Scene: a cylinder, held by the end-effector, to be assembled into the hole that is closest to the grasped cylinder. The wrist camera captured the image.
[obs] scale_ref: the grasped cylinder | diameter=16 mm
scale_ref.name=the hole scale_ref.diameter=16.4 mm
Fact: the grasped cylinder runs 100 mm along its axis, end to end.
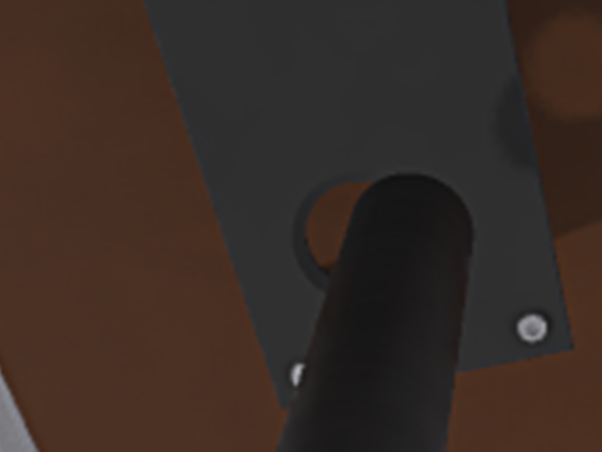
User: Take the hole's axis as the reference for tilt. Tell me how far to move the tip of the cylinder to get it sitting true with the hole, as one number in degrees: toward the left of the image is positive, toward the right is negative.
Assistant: 4°

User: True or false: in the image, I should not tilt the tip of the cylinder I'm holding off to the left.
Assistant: False

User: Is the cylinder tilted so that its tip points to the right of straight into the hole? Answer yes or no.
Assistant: yes

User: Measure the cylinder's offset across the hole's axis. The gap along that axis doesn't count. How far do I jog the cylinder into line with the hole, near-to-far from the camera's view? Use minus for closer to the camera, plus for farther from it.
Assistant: +9.4 mm

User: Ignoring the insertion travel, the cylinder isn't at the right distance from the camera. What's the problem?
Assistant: It's too close to the camera.

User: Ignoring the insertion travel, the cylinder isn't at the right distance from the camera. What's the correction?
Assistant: Move it farther from the camera.

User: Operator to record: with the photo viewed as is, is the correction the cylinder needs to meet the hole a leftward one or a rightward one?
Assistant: Leftward

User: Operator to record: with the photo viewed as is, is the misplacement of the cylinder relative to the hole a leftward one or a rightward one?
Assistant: Rightward

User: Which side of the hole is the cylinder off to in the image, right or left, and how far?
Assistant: Right, 6.7 mm

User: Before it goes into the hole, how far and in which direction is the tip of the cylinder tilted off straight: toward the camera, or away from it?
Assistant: 3° toward the camera

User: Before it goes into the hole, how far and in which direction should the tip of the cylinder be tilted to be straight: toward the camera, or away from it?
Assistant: 3° away from the camera

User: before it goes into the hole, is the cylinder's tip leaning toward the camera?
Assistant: yes
